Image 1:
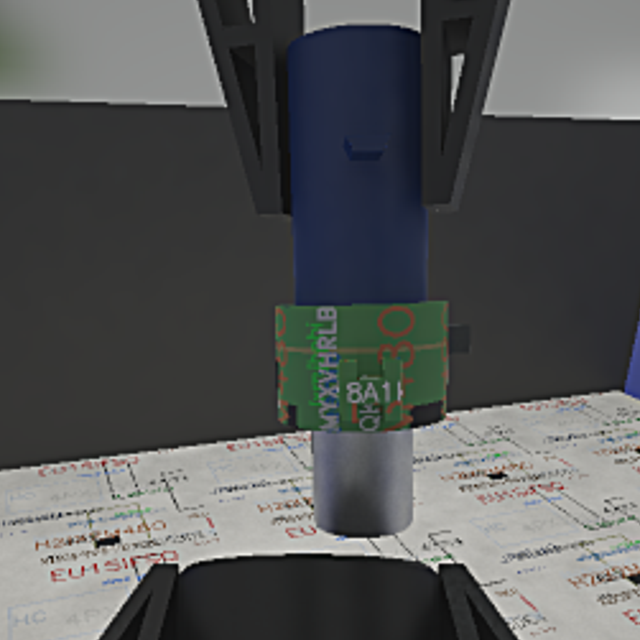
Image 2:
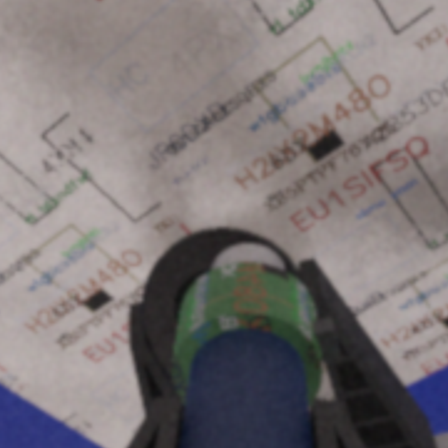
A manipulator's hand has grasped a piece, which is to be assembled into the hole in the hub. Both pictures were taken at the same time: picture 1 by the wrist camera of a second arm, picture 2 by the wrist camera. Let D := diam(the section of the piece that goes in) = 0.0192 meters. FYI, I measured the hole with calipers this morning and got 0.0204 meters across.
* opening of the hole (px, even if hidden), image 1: (292, 572)
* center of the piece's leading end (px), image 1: (363, 522)
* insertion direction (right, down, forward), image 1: [0.00, 0.96, -0.28]
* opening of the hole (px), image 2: (210, 307)
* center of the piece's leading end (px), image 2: (248, 275)
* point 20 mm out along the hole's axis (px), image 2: (196, 313)
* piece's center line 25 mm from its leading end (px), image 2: (247, 330)
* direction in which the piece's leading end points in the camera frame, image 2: [0.03, -0.55, 0.83]
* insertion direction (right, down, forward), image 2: [0.14, -0.09, 0.99]
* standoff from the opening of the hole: 10.2 mm
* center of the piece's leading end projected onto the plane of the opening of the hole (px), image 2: (252, 274)
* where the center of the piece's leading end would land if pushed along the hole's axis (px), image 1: (364, 575)
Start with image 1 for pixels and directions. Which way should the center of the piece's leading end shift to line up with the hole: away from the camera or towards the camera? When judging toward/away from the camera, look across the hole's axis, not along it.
towards
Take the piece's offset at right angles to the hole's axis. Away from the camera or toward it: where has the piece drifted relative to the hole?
Away from it
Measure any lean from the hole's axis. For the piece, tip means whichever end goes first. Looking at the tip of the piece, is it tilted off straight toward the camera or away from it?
Away
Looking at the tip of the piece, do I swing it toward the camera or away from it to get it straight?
Toward
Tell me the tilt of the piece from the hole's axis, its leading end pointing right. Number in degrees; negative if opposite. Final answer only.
1
